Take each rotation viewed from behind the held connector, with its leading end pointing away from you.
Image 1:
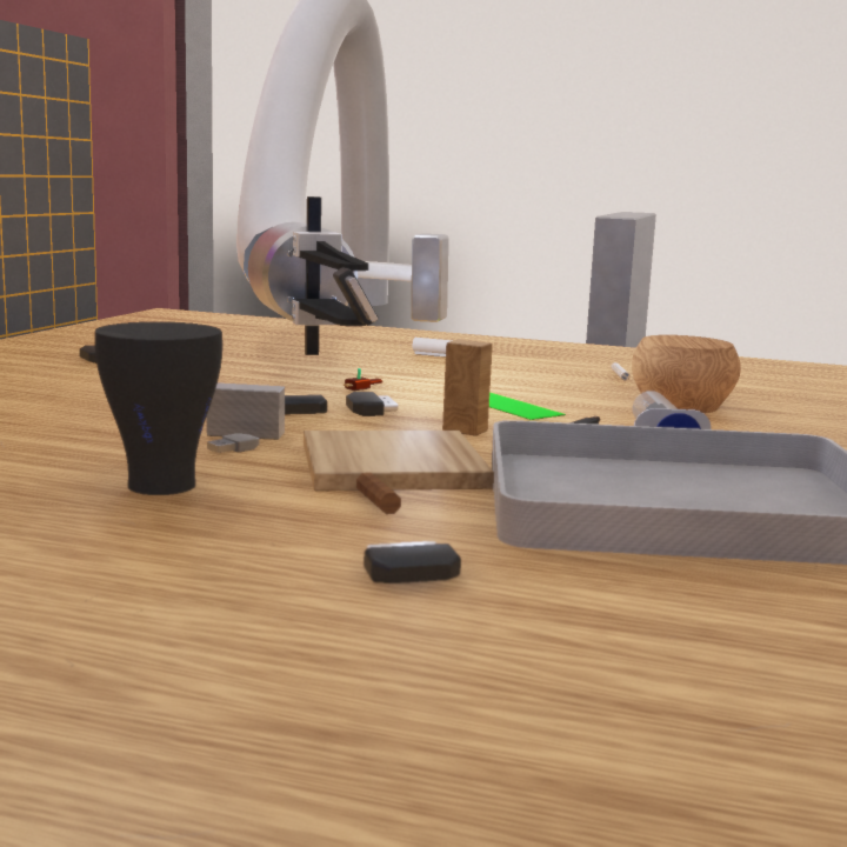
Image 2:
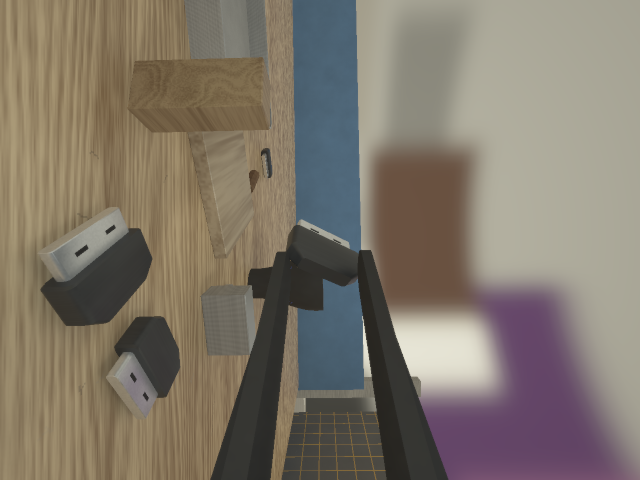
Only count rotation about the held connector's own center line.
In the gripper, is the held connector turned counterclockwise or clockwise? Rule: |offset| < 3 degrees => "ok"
clockwise
